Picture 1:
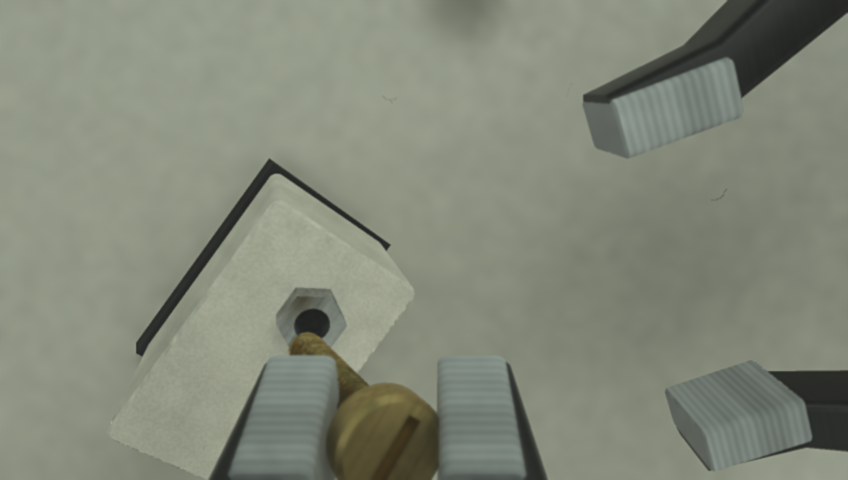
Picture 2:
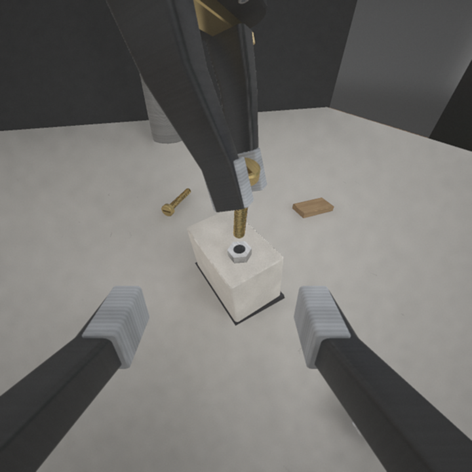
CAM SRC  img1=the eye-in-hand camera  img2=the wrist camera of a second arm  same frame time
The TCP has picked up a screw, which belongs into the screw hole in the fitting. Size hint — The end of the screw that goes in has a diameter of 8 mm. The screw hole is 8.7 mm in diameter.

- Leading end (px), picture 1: (306, 349)
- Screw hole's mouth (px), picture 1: (312, 325)
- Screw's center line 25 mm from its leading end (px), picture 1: (334, 383)
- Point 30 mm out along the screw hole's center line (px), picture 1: (323, 387)
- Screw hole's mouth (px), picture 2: (239, 249)
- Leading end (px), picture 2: (238, 234)
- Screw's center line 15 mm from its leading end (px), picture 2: (240, 220)
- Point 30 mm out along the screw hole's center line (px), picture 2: (235, 215)
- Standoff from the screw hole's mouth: 12.5 mm
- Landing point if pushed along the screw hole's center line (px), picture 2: (240, 246)
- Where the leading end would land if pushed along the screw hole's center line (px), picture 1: (303, 326)
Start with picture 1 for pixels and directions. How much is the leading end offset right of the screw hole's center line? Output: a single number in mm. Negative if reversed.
-2.2
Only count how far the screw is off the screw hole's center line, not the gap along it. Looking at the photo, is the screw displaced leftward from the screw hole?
Yes
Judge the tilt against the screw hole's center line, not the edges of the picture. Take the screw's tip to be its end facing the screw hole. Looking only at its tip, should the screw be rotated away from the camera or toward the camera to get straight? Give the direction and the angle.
Toward the camera, 9.5°
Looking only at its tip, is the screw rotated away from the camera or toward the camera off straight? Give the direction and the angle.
Away from the camera, 9.5°
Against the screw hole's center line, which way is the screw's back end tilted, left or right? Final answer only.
Right
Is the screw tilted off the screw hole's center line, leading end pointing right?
No
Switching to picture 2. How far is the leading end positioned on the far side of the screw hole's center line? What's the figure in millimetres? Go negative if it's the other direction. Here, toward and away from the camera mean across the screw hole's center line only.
+2.1
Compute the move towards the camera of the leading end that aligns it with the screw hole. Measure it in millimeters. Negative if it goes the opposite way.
+2.1
